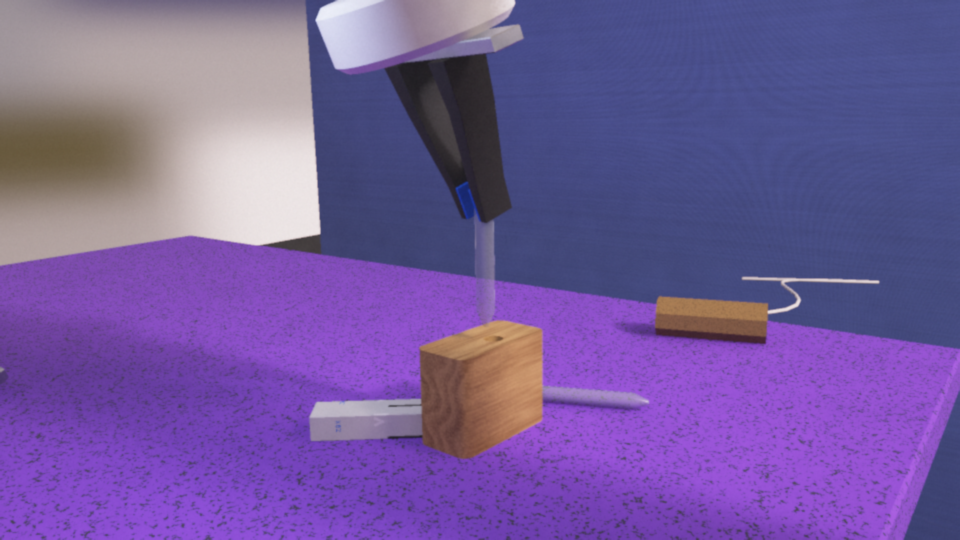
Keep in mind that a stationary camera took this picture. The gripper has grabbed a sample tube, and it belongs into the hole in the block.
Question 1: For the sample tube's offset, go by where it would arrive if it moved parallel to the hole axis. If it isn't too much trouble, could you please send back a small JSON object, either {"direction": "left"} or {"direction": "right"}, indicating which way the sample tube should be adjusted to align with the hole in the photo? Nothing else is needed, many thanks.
{"direction": "right"}

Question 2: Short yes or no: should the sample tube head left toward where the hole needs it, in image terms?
No

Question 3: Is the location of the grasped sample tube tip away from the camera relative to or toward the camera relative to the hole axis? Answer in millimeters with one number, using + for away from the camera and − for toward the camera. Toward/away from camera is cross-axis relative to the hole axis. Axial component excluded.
-2

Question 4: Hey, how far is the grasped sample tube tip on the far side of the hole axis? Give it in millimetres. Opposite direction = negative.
-2
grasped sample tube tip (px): (486, 326)
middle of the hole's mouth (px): (493, 338)
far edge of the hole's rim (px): (493, 335)
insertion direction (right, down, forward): [0.02, 0.98, 0.21]
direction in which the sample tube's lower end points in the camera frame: [0.02, 0.98, 0.21]
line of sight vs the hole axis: 73°
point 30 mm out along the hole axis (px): (492, 279)
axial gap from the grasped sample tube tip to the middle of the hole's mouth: 7 mm
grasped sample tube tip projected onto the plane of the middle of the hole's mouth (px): (486, 340)
